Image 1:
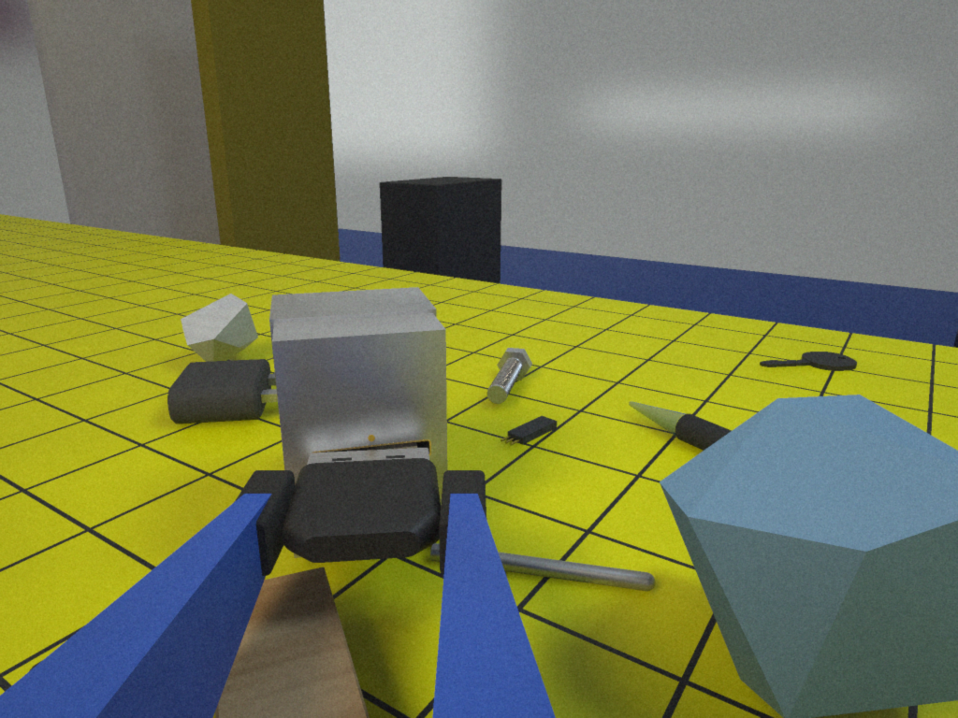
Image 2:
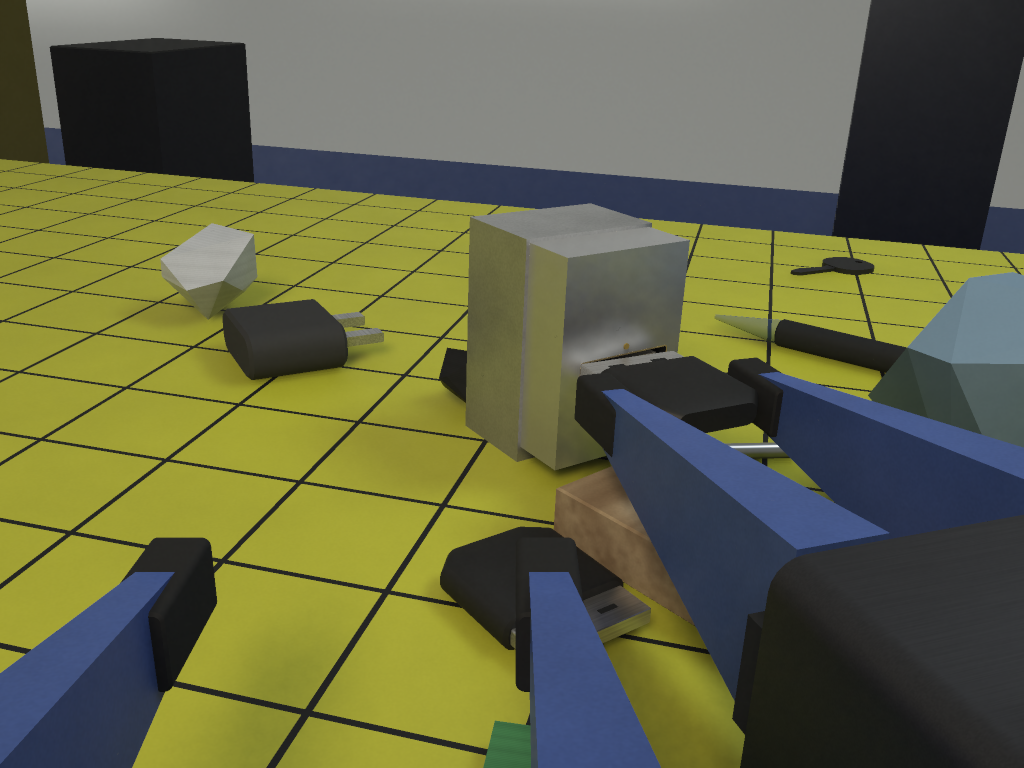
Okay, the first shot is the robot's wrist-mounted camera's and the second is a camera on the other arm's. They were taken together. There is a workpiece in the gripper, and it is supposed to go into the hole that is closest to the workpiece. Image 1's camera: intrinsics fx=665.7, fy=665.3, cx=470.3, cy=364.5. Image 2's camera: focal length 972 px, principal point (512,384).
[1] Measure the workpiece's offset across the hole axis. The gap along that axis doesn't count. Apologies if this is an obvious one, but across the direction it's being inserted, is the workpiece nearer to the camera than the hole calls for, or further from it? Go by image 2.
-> nearer
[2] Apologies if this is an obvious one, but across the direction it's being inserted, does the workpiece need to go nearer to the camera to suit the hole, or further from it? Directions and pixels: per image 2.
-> further
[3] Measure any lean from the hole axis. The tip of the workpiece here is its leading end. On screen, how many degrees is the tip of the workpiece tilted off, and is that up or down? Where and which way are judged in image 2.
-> 3°, up
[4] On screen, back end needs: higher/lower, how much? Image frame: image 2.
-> Higher, 3°
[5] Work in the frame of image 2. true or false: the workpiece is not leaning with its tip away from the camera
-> false
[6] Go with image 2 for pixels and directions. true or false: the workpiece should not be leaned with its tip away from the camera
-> true
